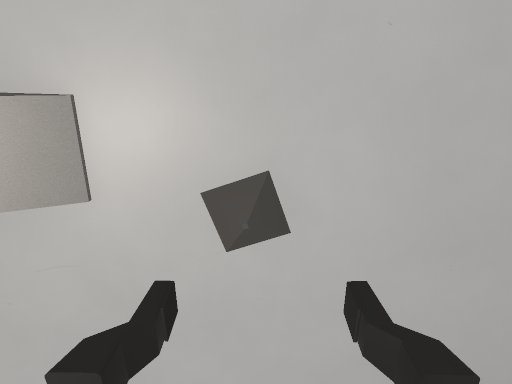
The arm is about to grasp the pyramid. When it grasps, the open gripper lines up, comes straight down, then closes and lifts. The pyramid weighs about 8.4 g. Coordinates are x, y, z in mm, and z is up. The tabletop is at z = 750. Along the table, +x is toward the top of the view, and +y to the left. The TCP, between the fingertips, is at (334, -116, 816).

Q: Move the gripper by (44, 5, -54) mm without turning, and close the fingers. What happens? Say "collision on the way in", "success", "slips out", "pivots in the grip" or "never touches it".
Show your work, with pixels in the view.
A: Open fingertips: (183, 150) and (316, 149)
Their height above the table: 12 mm
Way in: clear.
Between the pads: nothing. They close 25 mm to the side of it.
Answer: never touches it

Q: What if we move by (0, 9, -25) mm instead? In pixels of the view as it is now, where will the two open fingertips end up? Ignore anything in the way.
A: (170, 259) and (311, 259)

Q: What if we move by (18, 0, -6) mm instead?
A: (175, 248) and (346, 248)
